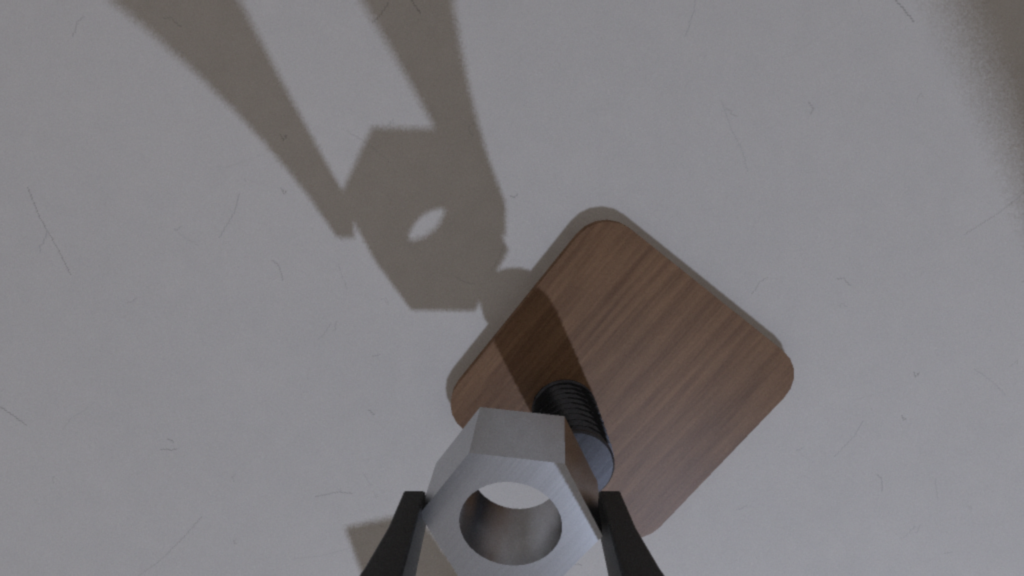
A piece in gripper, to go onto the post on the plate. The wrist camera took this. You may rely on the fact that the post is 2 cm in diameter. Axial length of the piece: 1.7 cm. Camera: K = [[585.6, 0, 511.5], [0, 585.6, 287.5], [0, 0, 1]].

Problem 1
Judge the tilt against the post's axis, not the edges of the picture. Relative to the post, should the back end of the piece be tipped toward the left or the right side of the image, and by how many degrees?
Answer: Toward the right side, 5 degrees
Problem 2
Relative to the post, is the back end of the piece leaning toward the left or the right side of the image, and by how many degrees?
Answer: Toward the left side, 5 degrees
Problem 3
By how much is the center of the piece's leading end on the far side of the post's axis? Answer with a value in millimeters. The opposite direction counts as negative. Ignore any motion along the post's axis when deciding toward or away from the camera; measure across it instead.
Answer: -6.5
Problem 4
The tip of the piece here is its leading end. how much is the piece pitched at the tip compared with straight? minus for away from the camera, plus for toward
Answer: +5°
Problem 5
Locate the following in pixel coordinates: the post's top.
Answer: [576, 466]
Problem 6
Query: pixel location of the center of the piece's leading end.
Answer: [516, 471]
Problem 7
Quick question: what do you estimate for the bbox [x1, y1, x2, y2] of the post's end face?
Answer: [539, 433, 612, 498]
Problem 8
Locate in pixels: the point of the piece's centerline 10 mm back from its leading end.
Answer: [513, 501]
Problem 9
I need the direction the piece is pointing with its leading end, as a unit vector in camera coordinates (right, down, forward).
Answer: [0.08, -0.34, 0.94]
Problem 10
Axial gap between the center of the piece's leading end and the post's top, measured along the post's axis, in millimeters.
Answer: 9.8 mm
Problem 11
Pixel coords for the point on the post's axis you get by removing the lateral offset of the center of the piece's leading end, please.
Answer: [580, 490]
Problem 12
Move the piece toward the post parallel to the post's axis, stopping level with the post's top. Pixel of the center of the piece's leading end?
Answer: [515, 449]
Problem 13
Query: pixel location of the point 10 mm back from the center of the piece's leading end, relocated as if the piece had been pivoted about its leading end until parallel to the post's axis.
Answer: [516, 497]
